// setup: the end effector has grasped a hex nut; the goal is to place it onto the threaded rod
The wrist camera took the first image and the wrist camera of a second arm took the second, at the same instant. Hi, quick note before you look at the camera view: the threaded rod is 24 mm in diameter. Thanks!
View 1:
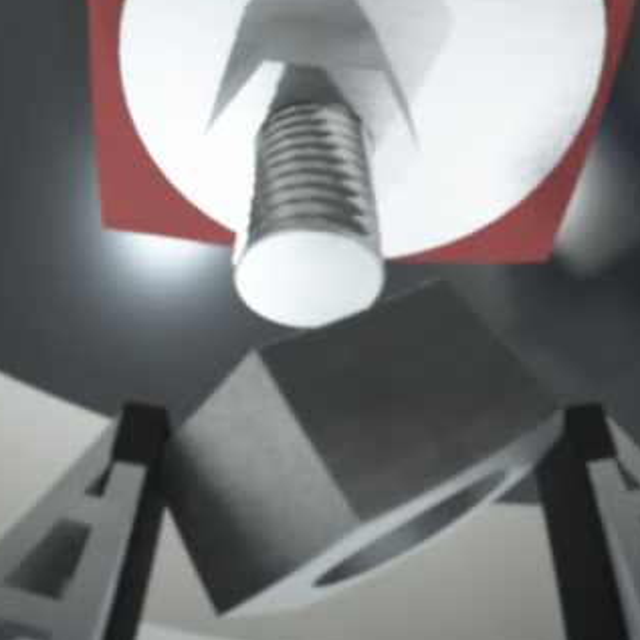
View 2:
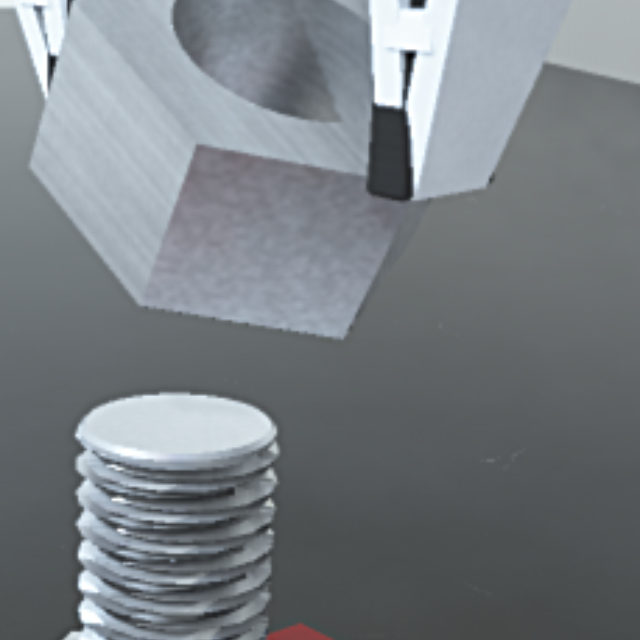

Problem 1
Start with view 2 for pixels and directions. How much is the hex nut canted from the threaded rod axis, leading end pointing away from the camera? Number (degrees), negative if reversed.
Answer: 26
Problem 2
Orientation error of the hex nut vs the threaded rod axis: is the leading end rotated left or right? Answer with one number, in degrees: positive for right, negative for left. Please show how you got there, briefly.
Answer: Leading end at (225, 204)
20 mm back along its center line: (285, 48)
If it were straight, that would be at (231, 11)
The difference has a component of 53.2 px right
At about 9.75 px/mm, that's 53.2 / 9.75 = 5.5 mm
Its rear end leans asin(5.5 / 20) = 16° that way, so its leading end points left
Answer: -16
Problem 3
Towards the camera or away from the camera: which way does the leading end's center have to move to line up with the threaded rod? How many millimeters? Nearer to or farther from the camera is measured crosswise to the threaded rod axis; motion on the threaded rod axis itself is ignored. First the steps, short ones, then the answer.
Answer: View 2: leading end at (225, 204), threaded rod at (177, 422)
View 1: leading end at (325, 401), threaded rod at (309, 282)
Let g be the gap along the axis, d the offset away from view 2's camera, and s the offset to the right in view 2
s ≈ 4.8 mm
In view 2 it looks 23.9 mm out along the axis: 0.95 g + 0.32 d = 23.9
In view 1 it looks 15.2 mm out along the axis: 0.73 g - 0.48 d - 0.49 s = 15.2
Solving: g = 24.8 mm, d = 1.1 mm
Answer: towards, 1.1 mm
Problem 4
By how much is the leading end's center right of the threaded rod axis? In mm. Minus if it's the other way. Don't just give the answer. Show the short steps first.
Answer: Leading end at (225, 204), threaded rod at (177, 422)
Gap along the axis ≈ 24.9 mm
Pushed straight on, it lands at (219, 420)
Its miss has a component of 41.1 px right
Scale that way ≈ 8.57 px/mm
Offset = 41.1 / 8.57 = 4.8 mm
Answer: 4.8
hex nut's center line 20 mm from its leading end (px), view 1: (413, 531)
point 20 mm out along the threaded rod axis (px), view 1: (304, 387)
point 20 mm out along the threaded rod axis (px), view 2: (181, 250)
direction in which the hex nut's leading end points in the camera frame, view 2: [-0.26, 0.58, 0.77]
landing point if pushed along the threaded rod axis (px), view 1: (327, 264)
